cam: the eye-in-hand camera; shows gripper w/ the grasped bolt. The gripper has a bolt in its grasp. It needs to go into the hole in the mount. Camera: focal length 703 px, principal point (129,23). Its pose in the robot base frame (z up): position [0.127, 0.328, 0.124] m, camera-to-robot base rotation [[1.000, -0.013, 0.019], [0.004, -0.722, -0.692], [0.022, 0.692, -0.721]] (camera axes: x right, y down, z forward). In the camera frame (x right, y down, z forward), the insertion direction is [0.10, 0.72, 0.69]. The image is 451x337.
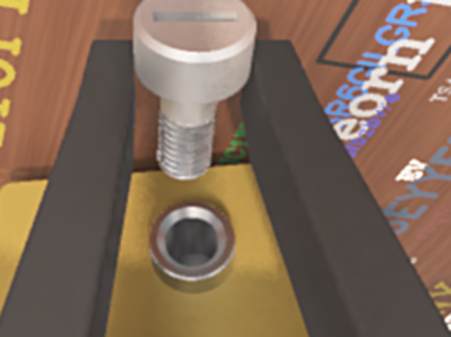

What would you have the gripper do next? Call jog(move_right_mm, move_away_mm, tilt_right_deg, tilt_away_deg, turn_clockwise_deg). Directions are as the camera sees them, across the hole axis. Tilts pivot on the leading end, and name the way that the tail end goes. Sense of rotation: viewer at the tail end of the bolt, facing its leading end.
jog(0.1, -4.3, -6, -5, 0)
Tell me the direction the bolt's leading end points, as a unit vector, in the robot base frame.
[0.00, -1.00, 0.08]
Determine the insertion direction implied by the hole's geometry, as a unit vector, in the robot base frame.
[0.11, -0.99, 0.00]
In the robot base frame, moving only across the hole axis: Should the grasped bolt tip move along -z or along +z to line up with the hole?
+z
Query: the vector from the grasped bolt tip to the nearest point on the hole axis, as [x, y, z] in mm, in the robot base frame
[0.1, 0.0, 4.3]
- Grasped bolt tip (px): (184,159)
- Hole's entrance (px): (191,237)
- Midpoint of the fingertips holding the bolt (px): (189,74)
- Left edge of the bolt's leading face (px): (158,159)
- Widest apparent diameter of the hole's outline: 55 px
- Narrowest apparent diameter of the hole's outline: 50 px
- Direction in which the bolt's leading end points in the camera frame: [0.00, 0.77, 0.63]
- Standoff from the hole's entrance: 27 mm
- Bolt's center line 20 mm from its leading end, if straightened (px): (179,102)
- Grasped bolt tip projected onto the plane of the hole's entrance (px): (189,222)
